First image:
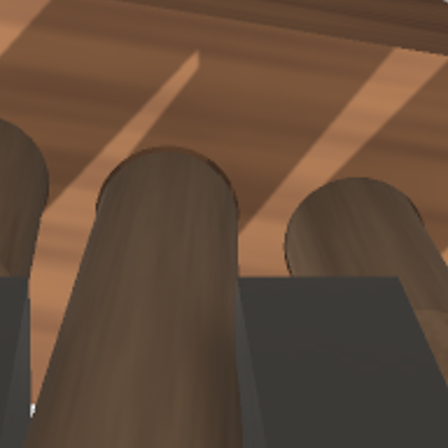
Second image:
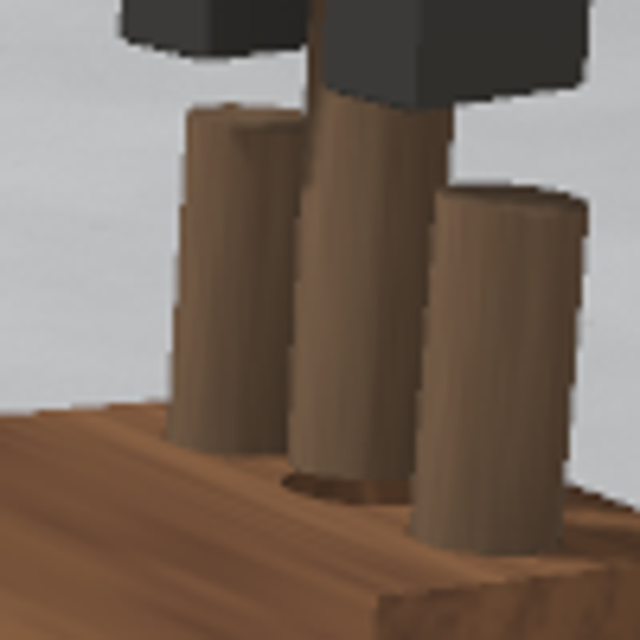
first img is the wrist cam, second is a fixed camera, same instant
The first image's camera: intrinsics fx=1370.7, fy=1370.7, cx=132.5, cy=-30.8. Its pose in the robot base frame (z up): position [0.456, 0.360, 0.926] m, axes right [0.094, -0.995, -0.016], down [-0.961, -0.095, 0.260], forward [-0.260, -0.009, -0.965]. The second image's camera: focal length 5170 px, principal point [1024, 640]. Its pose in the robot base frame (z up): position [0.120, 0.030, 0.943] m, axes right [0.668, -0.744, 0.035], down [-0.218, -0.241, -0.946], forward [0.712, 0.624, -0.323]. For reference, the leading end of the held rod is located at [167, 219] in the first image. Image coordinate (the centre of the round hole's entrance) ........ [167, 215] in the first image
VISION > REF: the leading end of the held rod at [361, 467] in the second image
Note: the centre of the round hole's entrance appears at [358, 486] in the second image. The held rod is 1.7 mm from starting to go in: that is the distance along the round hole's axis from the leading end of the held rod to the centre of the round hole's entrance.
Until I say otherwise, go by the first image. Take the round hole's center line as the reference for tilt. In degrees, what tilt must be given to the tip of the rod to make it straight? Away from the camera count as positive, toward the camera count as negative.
-3°

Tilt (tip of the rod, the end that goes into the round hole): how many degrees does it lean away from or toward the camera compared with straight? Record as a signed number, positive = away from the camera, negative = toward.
3°

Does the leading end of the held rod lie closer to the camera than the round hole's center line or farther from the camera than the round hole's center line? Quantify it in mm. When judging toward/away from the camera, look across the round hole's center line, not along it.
0 mm

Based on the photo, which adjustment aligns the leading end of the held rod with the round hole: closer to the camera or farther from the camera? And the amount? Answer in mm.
0 mm

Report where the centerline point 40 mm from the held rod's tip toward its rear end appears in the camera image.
[139, 417]

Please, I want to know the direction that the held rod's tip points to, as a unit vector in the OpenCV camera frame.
[0.07, -0.12, 0.99]

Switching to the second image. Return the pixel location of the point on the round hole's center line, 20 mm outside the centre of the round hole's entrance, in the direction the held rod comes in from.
[375, 259]

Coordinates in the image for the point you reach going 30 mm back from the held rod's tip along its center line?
[379, 119]

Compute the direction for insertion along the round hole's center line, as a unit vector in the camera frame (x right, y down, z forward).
[-0.11, 0.96, 0.26]

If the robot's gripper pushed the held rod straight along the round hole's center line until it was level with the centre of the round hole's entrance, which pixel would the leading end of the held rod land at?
[359, 486]

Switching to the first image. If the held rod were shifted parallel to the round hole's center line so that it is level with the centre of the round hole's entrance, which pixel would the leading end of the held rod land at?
[167, 213]

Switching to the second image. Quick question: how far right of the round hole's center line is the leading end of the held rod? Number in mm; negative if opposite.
0

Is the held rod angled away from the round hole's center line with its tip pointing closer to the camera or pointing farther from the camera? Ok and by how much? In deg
Closer, 4 degrees

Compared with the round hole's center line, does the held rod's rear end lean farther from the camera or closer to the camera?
Farther
